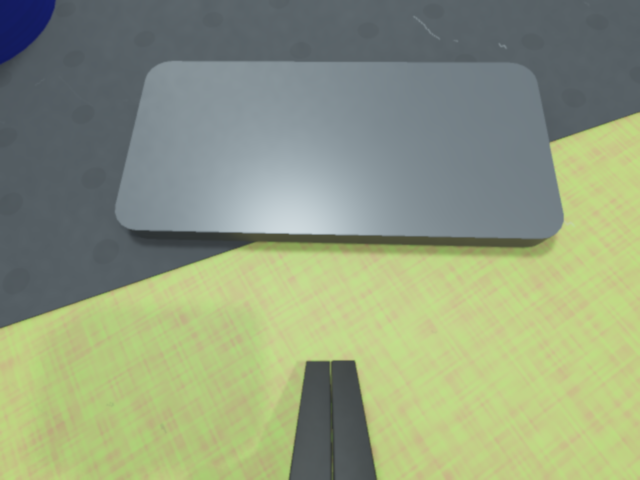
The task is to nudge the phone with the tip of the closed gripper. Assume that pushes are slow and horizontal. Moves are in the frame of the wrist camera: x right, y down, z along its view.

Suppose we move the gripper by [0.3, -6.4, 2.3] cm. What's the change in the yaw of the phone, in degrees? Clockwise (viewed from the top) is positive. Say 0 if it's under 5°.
0
